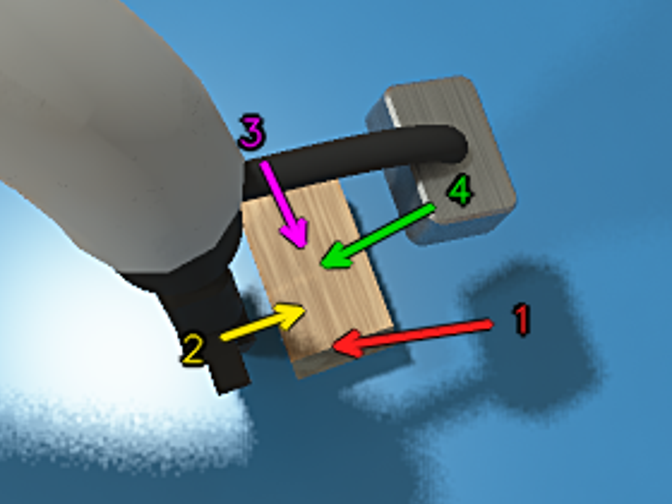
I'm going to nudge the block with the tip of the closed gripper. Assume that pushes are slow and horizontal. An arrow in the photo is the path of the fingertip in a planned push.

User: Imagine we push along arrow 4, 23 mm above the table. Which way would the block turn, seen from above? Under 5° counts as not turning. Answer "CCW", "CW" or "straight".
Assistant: straight
